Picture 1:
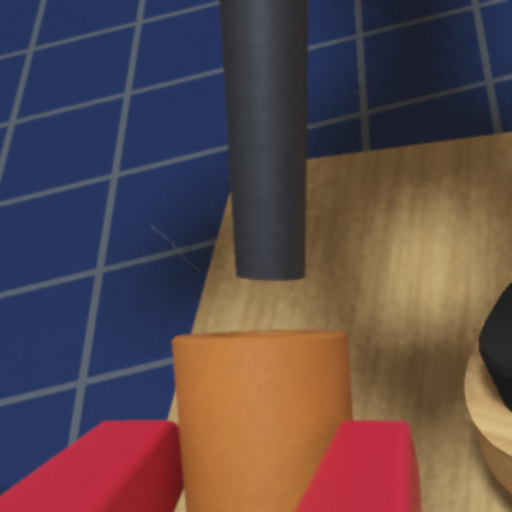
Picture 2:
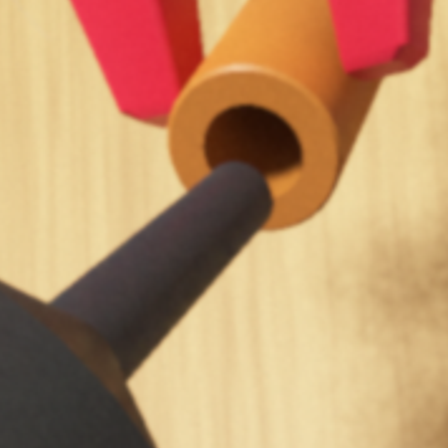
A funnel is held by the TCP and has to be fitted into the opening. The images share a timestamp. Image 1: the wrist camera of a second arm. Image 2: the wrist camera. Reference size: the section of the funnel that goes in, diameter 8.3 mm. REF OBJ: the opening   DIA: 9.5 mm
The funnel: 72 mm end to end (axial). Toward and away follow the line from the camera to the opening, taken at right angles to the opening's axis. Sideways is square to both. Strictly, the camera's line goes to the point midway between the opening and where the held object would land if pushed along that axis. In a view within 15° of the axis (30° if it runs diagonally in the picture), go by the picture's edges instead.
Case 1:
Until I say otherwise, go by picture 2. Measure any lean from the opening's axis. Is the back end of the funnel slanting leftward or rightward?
It slants leftward.
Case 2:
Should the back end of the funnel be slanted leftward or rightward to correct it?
It should be slanted rightward.
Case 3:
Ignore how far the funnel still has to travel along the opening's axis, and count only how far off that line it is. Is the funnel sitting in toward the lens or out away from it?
out
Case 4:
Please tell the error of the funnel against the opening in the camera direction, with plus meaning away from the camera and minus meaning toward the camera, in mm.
+1.6 mm
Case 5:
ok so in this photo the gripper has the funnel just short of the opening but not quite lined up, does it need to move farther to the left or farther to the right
farther to the left
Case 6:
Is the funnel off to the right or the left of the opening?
It's off to the right.
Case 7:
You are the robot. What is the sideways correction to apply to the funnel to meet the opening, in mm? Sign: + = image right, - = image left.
-0.9 mm
